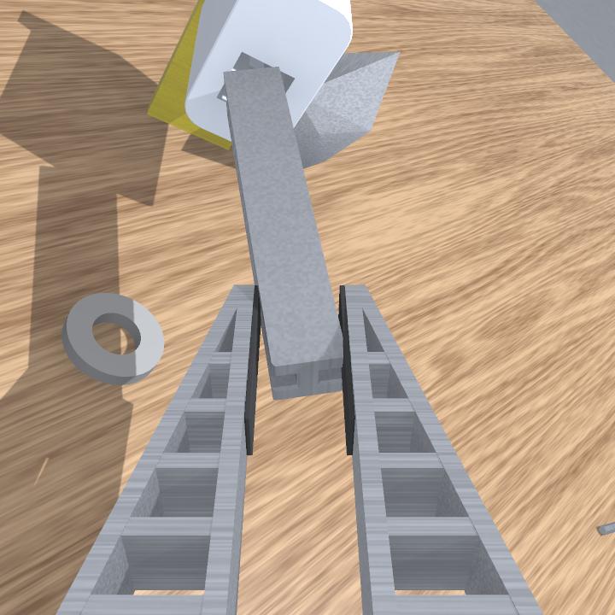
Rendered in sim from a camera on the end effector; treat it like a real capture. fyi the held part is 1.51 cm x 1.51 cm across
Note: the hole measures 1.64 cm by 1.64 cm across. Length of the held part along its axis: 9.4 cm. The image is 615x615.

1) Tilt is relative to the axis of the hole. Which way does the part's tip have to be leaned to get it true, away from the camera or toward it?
Away
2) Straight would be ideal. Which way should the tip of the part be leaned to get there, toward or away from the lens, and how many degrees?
Away from the lens, 4°
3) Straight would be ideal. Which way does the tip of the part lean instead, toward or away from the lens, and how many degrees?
Toward the lens, 4°
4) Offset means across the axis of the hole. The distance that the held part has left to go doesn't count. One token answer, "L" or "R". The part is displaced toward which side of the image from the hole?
L
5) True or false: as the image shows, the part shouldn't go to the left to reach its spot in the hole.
True
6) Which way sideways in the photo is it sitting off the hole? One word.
left
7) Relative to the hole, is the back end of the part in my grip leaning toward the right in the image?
Yes
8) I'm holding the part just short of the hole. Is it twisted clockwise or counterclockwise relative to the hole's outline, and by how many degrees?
Counterclockwise, 29 degrees.
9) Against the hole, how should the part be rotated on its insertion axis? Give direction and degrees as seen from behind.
Clockwise 29°
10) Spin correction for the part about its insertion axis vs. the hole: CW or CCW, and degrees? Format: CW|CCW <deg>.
CW 29
